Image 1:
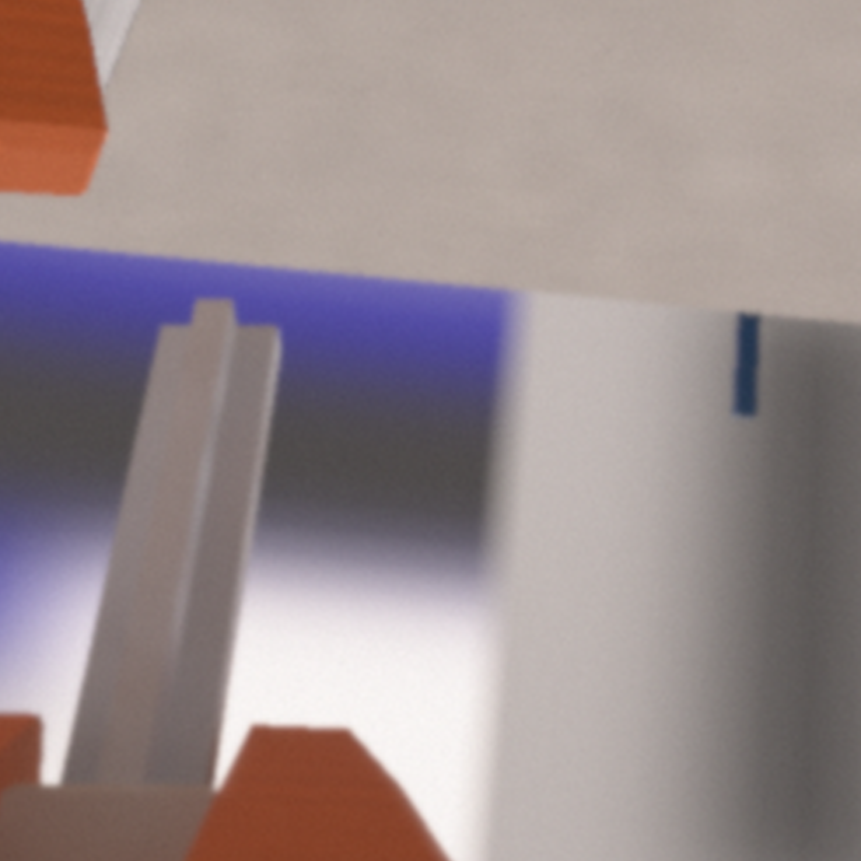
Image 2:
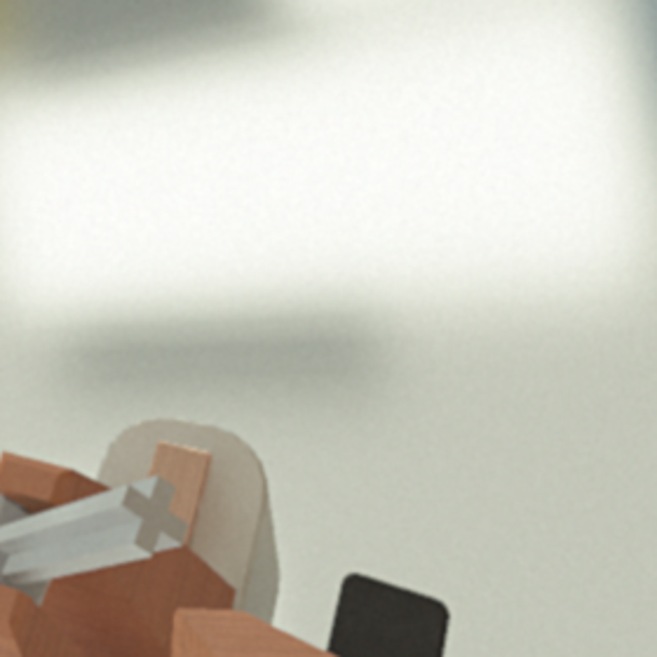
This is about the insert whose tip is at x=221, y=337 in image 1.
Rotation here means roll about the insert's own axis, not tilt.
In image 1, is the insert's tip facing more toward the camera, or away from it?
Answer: Away

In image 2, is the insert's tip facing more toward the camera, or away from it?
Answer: Toward

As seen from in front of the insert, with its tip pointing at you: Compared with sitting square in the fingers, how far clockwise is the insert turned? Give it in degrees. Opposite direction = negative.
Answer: 4
